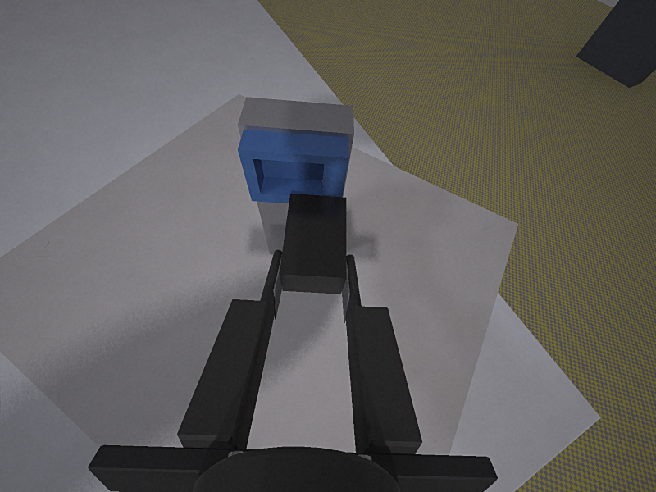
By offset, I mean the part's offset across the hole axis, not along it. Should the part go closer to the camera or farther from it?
Closer
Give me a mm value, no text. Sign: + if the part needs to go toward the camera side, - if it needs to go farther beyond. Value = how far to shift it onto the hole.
20.9
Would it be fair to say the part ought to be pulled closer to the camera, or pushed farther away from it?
pulled
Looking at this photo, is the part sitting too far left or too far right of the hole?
It's sitting too far right.
